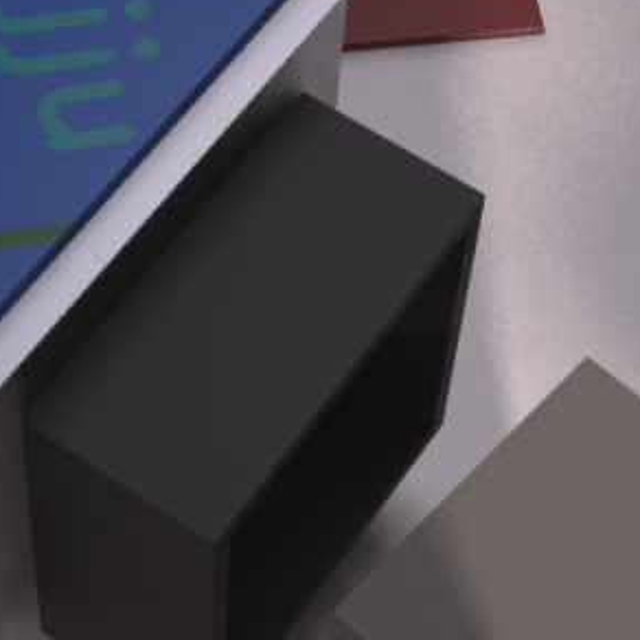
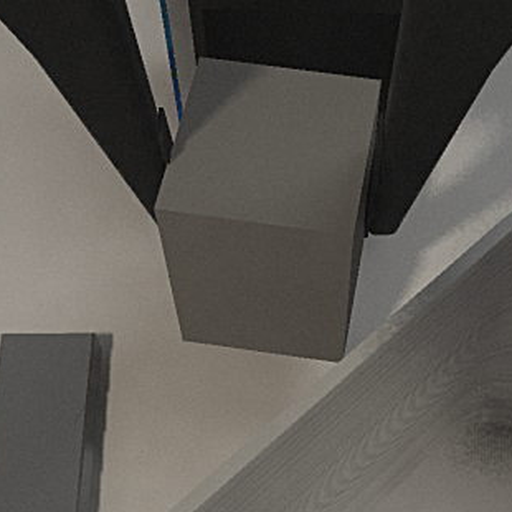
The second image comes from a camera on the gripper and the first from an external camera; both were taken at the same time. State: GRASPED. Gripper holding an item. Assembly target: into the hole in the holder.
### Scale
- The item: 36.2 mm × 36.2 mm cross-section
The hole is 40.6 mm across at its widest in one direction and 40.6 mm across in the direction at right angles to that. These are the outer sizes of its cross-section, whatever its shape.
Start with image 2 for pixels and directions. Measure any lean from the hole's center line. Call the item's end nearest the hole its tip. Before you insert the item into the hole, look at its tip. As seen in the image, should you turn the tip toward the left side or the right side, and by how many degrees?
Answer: The left side, 8.3 degrees
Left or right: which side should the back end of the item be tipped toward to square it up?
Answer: Right
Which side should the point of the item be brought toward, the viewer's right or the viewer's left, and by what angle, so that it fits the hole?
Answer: The viewer's left, 8.3°
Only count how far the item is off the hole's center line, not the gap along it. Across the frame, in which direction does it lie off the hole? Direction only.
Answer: left
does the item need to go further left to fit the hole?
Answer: no
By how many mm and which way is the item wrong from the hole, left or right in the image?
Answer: 2.3 mm left
